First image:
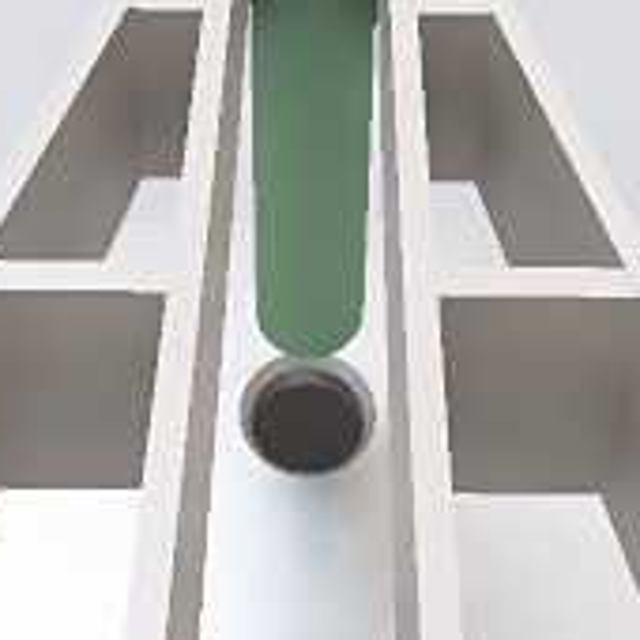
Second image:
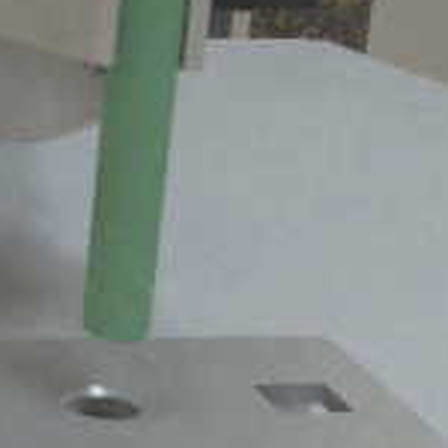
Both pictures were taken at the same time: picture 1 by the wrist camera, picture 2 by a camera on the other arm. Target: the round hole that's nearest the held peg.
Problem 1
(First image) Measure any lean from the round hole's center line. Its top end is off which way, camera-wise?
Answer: Toward the camera.

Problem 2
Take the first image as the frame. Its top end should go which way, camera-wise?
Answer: Away from the camera.

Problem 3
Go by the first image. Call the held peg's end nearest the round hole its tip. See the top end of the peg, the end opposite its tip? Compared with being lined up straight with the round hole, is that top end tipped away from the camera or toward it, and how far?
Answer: Toward the camera, 2 degrees.

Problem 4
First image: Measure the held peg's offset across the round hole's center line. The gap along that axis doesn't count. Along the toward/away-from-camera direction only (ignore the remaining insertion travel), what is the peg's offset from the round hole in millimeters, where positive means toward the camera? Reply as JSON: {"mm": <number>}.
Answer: {"mm": -1.7}

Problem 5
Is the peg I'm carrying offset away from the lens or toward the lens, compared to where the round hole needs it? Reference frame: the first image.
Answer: It's offset away from the lens.

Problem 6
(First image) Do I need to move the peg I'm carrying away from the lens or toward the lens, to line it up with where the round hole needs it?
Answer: I need to move it toward the lens.
